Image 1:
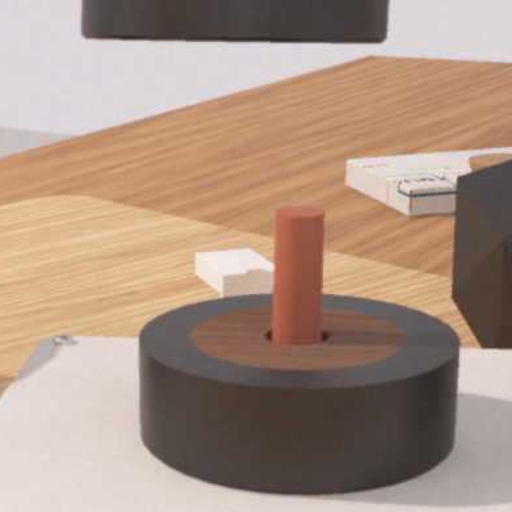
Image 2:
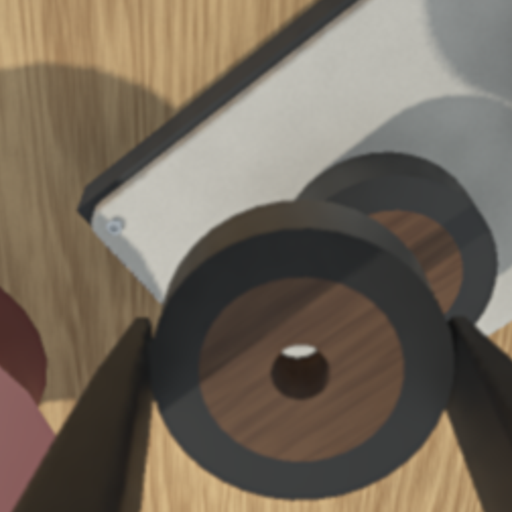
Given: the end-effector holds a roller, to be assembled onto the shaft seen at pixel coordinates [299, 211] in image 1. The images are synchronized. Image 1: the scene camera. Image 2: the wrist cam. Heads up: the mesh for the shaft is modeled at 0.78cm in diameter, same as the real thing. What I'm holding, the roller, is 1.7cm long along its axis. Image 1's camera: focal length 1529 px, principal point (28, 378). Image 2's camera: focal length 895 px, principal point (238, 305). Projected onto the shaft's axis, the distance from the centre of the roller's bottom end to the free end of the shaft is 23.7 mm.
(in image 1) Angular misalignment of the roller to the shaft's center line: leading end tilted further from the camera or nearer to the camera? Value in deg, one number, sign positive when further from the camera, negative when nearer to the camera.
-6
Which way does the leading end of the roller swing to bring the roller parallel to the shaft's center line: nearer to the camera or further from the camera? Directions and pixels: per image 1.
Further
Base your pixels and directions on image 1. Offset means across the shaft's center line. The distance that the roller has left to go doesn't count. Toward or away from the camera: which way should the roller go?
Toward the camera
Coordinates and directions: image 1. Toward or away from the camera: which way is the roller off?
Away from the camera
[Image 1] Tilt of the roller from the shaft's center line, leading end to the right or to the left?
Left
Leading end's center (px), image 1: (231, 41)
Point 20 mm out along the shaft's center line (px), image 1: (302, 84)
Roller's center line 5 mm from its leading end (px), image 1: (233, 10)
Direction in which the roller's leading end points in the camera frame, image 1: [-0.01, 0.97, 0.22]
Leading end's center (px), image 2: (297, 331)
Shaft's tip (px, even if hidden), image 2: (405, 320)
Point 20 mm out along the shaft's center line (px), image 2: (423, 370)
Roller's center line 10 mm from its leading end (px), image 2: (299, 354)
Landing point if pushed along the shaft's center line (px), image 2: (289, 275)
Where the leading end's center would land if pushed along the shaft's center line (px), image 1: (230, 179)
